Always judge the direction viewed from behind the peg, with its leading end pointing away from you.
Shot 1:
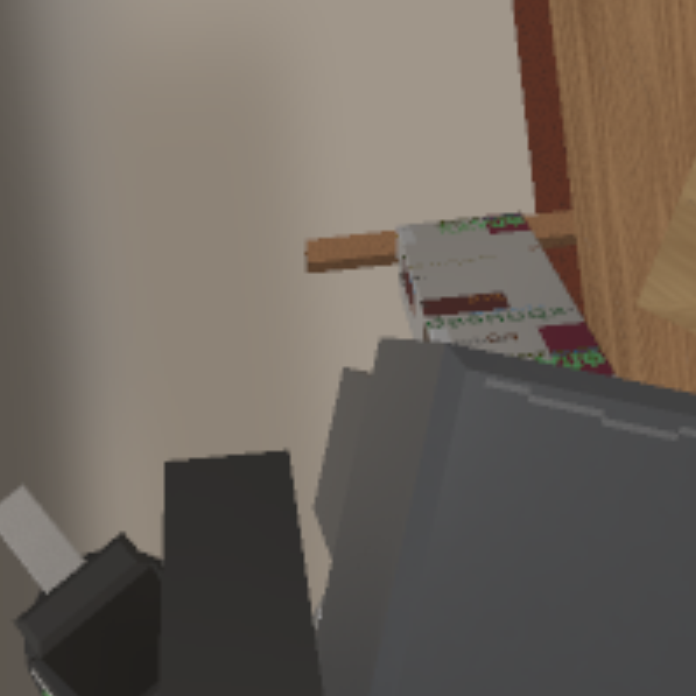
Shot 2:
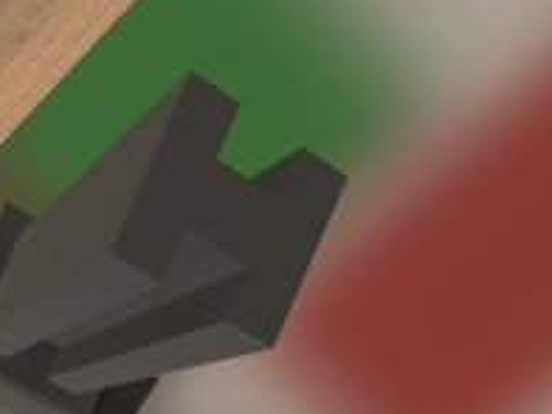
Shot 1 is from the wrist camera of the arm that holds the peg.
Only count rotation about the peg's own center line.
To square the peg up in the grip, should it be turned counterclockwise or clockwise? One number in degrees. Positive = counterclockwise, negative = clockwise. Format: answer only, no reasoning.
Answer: 18
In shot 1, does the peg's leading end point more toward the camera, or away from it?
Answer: away
